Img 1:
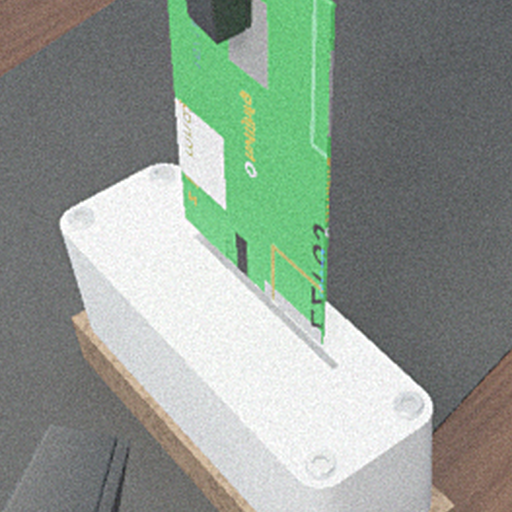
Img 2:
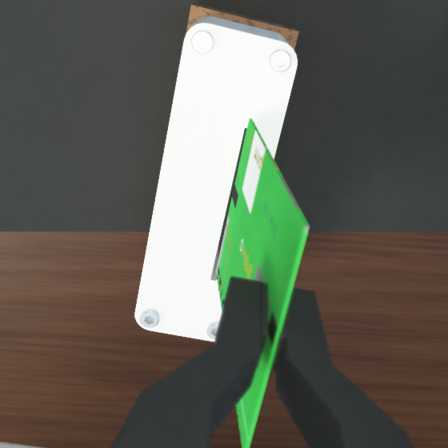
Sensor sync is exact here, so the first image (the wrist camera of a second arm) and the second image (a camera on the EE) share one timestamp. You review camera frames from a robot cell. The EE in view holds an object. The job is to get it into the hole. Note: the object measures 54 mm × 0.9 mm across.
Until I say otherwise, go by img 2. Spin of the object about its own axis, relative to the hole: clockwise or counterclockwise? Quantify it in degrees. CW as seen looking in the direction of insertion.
0°

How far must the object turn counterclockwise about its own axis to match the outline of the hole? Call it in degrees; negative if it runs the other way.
0

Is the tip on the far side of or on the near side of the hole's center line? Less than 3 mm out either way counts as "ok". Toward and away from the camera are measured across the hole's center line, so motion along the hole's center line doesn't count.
near side

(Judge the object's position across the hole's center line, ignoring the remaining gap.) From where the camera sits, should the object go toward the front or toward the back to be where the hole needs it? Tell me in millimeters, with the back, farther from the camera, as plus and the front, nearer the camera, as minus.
+4.4 mm

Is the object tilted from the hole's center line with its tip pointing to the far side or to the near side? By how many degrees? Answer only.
near side, 1°

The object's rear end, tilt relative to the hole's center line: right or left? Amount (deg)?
right, 6°
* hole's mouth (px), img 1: (263, 297)
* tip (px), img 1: (251, 279)
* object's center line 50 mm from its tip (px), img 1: (246, 101)
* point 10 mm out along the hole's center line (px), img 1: (259, 268)
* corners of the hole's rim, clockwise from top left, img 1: (193, 236), (200, 232), (339, 364), (331, 369)
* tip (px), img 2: (232, 198)
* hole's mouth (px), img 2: (229, 208)
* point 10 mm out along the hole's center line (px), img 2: (229, 218)
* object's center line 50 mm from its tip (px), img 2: (251, 267)
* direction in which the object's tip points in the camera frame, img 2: [-0.15, -0.39, 0.91]
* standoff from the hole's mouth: 2.7 mm
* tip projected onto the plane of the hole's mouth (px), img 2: (233, 195)
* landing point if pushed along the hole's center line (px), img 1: (252, 286)
